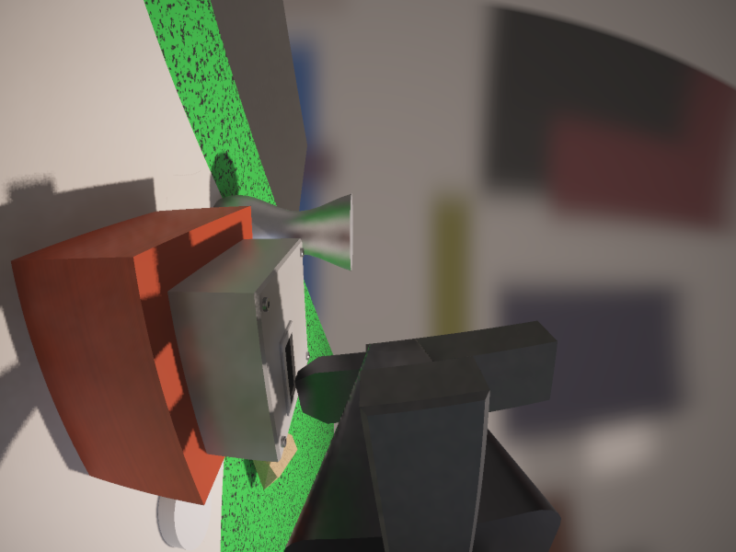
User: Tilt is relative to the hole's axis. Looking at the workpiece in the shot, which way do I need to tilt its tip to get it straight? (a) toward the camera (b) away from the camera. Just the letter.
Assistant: a
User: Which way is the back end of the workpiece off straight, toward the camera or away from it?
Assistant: Toward the camera, by 4°.
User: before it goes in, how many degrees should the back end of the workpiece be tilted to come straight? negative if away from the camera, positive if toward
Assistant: -4°
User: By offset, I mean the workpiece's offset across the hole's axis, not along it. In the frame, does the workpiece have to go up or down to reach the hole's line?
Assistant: It has to go up in the frame.
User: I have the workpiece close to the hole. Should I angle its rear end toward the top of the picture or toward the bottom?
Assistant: Bottom
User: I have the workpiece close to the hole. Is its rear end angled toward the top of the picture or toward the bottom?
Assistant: Top
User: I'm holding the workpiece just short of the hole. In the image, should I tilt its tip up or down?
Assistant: Up
